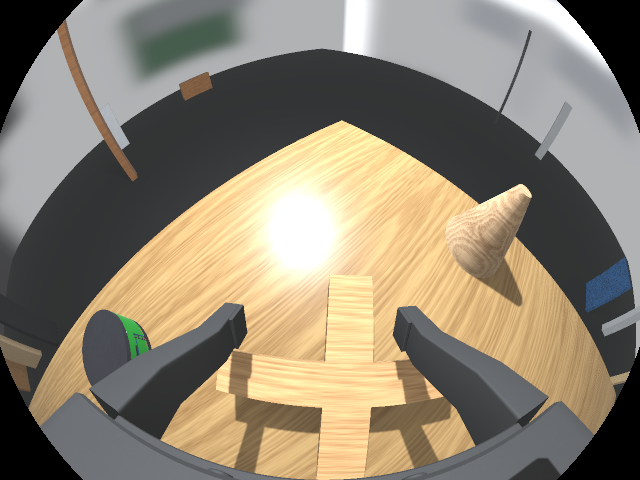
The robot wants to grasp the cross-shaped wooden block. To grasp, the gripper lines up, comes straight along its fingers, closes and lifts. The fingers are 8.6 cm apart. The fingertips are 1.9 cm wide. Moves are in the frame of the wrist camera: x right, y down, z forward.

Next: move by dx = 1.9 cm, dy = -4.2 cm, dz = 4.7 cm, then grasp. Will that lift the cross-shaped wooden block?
No.

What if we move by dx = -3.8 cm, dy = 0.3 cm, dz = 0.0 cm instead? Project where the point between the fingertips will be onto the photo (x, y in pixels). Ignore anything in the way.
(254, 326)

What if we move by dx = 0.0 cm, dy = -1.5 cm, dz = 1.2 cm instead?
(320, 292)

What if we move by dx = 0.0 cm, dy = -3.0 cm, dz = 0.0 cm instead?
(320, 271)
